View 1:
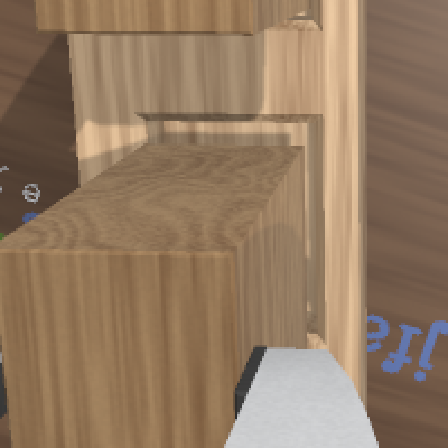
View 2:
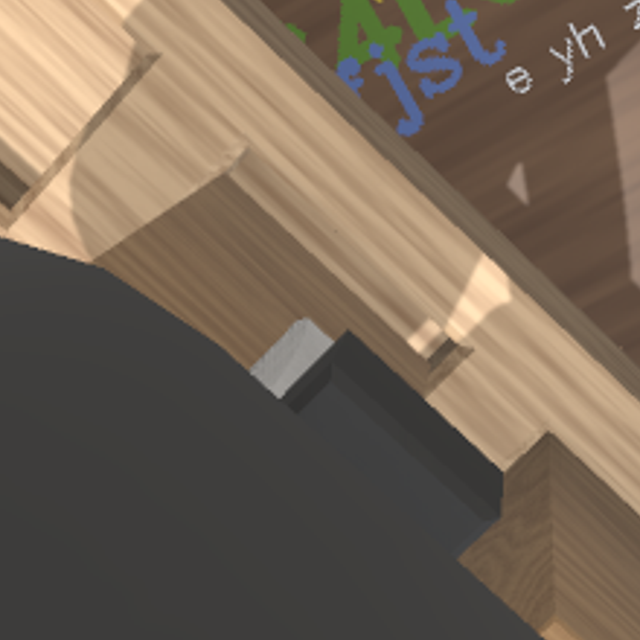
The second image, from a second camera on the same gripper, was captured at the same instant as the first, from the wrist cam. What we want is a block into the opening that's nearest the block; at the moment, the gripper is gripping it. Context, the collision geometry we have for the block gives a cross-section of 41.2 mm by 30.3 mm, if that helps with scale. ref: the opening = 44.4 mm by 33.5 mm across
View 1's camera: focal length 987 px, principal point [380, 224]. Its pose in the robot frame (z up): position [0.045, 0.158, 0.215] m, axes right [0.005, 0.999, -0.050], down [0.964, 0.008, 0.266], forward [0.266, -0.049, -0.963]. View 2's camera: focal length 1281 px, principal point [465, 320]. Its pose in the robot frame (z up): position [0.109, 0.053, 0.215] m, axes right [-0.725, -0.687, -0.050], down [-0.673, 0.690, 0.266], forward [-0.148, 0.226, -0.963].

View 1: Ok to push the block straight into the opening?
Yes. It's lined up and straight, so slide it straight in.
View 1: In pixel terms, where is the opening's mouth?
[232, 232]
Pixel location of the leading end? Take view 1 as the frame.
[228, 248]
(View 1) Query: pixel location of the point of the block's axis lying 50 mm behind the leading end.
[160, 348]
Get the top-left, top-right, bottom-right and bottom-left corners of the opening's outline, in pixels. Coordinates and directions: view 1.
[143, 122], [313, 124], [316, 337], [156, 333]
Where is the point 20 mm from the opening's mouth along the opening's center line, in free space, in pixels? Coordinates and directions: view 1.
[210, 262]
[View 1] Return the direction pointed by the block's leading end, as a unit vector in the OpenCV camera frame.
[0.05, -0.27, 0.96]
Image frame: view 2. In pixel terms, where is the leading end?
[261, 339]
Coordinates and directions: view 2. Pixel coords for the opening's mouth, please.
[280, 325]
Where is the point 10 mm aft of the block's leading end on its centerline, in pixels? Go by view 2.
[247, 359]
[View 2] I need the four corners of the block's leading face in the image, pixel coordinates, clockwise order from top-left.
[225, 175], [426, 363], [296, 492], [97, 315]
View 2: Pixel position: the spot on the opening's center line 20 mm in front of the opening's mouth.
[253, 363]
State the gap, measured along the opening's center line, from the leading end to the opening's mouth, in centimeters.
0.80 cm
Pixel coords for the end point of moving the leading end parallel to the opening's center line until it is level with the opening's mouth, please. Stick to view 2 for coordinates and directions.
[272, 325]
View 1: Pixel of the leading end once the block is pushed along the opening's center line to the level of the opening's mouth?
[236, 237]
